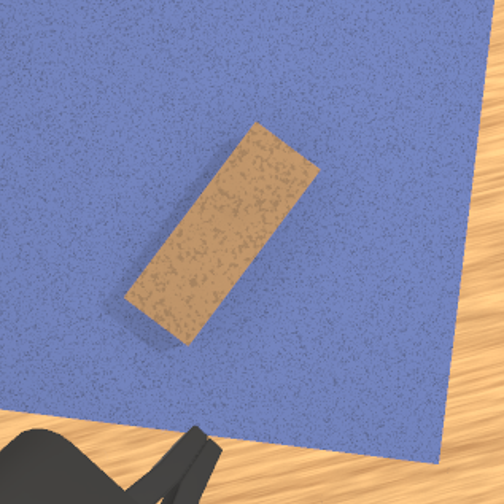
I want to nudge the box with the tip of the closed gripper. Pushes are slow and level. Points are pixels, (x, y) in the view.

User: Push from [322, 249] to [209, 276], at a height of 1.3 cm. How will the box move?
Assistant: It slides, and turns clockwise by about 20° (seen from above).
